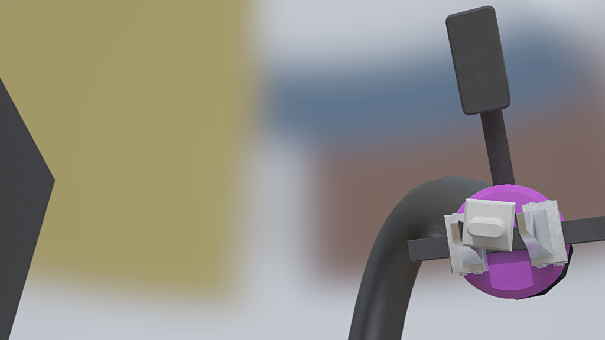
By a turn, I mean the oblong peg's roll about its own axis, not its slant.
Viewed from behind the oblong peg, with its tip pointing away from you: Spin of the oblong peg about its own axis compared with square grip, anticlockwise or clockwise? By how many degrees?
14.0 deg anticlockwise
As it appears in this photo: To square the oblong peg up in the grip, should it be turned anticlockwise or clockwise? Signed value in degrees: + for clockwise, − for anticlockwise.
-14.0
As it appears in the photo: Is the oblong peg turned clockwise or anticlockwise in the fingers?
Clockwise
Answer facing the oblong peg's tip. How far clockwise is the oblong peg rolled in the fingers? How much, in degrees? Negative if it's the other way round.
14.0
